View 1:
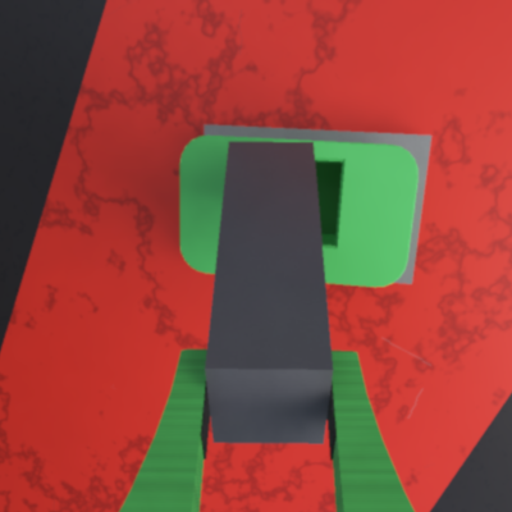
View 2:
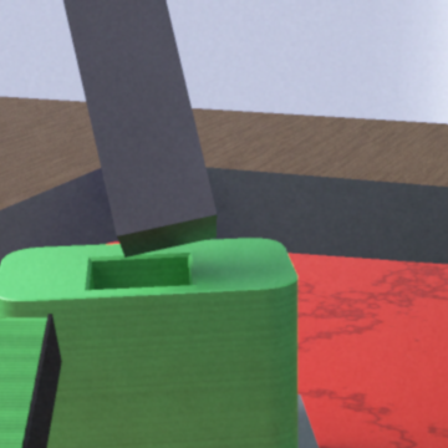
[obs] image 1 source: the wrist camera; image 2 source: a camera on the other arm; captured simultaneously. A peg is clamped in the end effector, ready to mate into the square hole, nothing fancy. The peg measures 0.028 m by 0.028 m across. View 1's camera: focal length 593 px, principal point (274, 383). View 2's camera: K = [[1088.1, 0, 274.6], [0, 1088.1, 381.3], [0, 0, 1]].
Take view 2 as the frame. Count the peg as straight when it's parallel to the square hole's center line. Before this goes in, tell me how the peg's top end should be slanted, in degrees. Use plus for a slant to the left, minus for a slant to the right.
-10°
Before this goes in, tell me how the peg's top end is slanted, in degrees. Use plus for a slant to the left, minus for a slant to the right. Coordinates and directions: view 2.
+10°
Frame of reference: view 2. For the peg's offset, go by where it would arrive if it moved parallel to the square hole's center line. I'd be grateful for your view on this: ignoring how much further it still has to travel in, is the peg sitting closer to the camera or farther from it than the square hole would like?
closer
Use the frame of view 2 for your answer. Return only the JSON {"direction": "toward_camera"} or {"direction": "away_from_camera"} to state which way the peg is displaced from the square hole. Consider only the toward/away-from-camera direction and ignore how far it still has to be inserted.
{"direction": "toward_camera"}
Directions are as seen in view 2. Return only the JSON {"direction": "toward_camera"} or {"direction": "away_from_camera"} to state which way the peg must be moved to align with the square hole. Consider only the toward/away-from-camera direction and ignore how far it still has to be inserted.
{"direction": "away_from_camera"}
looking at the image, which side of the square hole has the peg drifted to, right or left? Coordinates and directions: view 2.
right
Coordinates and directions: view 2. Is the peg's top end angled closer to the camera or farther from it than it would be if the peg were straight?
It's angled farther from the camera.
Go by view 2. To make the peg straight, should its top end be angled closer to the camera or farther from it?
It should be angled closer to the camera.
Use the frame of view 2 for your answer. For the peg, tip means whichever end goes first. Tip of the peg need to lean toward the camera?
No
